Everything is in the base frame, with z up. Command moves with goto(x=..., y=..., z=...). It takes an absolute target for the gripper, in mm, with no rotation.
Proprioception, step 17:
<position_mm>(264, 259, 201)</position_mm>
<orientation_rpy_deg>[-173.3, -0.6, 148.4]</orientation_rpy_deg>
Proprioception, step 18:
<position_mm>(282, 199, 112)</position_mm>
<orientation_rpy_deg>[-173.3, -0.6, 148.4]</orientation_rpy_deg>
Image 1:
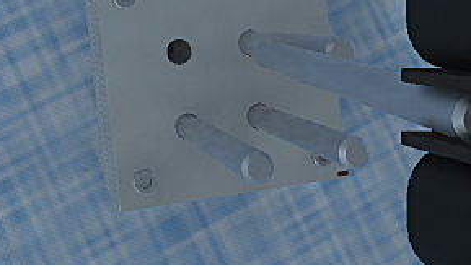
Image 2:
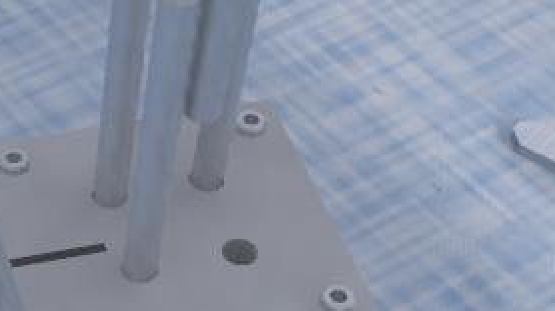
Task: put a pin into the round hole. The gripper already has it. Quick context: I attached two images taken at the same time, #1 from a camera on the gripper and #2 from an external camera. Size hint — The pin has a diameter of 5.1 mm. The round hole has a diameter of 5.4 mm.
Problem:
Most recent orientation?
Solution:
[-173.3, -0.6, 148.4]

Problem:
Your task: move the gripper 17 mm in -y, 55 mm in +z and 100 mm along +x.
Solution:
goto(x=382, y=182, z=167)

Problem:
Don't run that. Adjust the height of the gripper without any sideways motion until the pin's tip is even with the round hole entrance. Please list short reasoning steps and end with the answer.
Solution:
Now at (282, 199, 112)
Move by (0, 0, -27)
x: 282 + 0 = 282
y: 199 + 0 = 199
z: 112 - 27 = 85
=> goto(x=282, y=199, z=85)

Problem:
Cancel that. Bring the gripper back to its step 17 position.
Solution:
goto(x=264, y=259, z=201)
